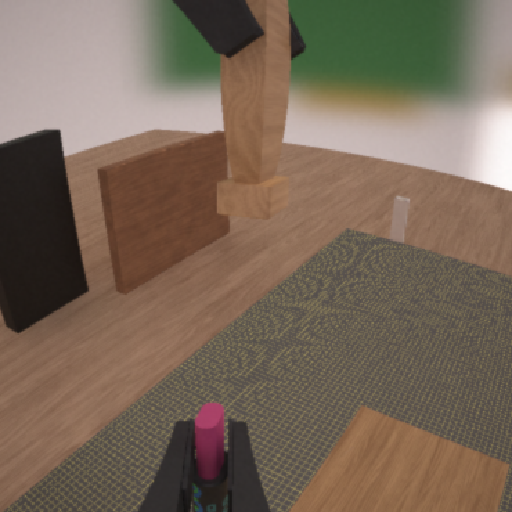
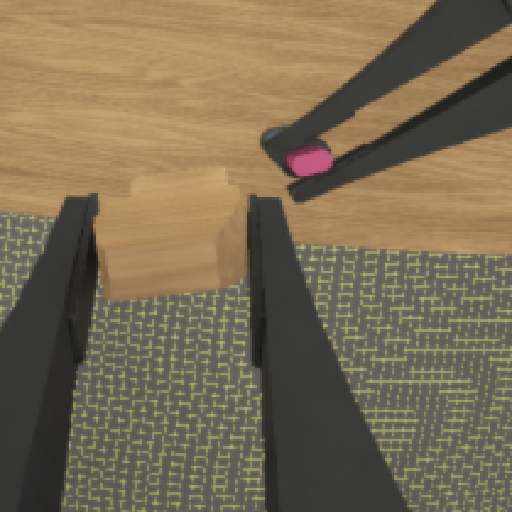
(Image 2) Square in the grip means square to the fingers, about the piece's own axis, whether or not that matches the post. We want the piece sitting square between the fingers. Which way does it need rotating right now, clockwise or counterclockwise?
It needs rotating clockwise, by 8°.

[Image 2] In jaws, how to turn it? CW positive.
+8°

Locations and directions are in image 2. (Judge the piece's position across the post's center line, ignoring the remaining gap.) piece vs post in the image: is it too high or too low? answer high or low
low

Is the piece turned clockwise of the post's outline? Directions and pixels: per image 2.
Yes.

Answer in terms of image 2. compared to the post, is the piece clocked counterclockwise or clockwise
clockwise

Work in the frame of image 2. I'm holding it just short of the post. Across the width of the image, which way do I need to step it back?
To the right.

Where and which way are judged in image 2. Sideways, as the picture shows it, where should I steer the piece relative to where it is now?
Further right
